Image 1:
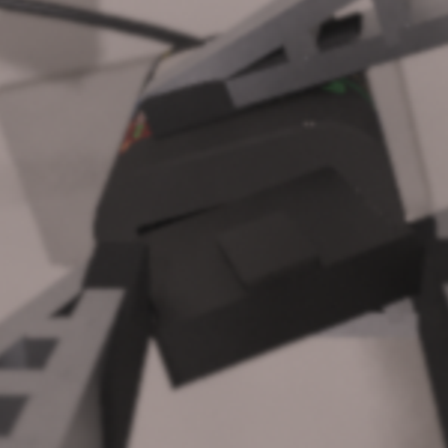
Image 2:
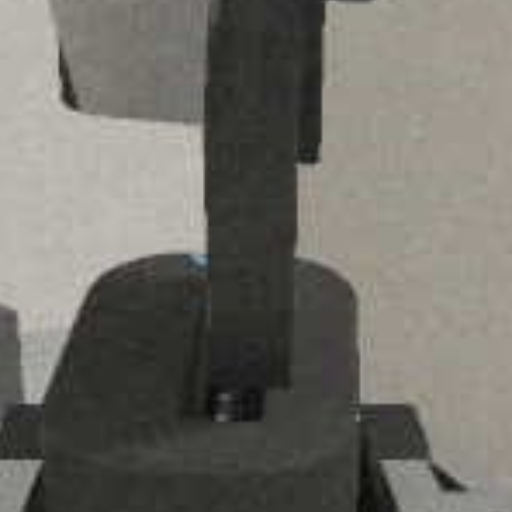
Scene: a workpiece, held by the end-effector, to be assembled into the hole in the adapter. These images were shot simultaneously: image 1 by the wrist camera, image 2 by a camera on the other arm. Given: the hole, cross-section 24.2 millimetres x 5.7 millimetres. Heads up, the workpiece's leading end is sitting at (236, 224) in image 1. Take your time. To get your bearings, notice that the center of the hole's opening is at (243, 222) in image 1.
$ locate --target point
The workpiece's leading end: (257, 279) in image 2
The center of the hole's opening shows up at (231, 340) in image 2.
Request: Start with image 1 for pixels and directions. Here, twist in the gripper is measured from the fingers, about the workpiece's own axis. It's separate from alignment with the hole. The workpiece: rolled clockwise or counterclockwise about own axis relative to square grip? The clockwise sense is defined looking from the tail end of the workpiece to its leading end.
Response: counterclockwise
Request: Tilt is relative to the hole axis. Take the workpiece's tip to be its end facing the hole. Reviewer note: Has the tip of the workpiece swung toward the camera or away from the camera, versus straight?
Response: The tip has swung 5° away from the camera.
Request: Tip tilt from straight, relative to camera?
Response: 5° away from the camera.
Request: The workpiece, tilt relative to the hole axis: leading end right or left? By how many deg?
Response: left, 13 degrees
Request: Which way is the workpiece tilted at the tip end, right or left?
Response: Left
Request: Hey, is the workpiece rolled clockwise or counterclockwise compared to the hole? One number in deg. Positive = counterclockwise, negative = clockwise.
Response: 1
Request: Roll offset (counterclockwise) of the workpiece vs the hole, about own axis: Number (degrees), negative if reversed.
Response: 1
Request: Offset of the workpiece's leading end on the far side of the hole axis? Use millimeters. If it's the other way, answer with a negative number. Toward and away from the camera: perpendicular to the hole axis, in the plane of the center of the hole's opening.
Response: -1.7
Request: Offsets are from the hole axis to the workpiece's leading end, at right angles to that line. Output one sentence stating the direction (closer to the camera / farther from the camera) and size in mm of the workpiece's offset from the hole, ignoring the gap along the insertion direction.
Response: The workpiece is 1.7 mm closer to the camera.
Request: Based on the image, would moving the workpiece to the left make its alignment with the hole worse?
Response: Yes
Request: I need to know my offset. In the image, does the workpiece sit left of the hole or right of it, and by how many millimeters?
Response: Left of it, 0.8 mm
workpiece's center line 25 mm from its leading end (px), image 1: (291, 305)
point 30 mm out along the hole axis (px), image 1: (235, 345)
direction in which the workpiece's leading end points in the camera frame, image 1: [-0.22, -0.24, 0.94]
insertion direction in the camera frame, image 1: [0.01, -0.32, 0.95]
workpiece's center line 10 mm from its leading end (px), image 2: (257, 160)
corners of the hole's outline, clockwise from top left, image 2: (206, 274), (277, 276), (261, 421), (174, 418)
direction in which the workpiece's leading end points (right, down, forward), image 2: [0.02, 0.79, 0.61]
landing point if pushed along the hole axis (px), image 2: (257, 340)
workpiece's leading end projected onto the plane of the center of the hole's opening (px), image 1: (237, 208)
